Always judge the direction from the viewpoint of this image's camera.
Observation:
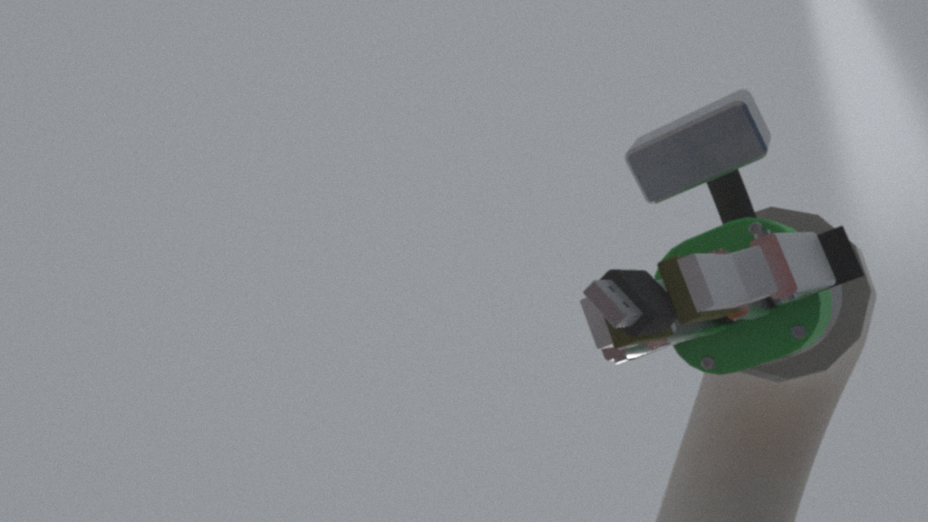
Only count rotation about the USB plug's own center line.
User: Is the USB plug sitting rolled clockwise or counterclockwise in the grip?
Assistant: Counterclockwise
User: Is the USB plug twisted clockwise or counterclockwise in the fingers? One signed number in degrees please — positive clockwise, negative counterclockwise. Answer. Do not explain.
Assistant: -23
